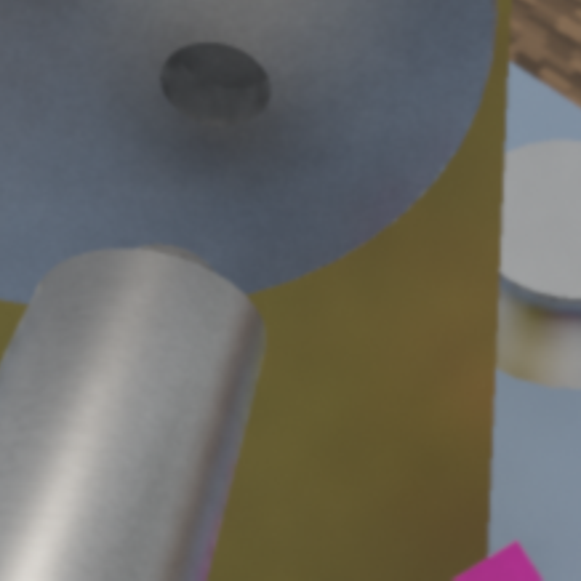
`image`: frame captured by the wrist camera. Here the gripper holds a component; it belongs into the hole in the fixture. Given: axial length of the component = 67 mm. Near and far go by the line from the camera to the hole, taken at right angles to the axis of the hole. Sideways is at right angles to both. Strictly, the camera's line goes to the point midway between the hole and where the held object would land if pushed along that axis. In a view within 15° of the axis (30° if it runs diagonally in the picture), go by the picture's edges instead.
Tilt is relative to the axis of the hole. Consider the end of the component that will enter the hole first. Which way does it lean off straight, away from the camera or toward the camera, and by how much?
Toward the camera, 2°

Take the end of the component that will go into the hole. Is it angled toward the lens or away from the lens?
Toward the lens

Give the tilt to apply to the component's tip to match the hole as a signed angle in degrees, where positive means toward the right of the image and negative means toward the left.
-2°

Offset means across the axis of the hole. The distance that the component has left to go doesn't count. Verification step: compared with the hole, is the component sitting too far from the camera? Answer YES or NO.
YES
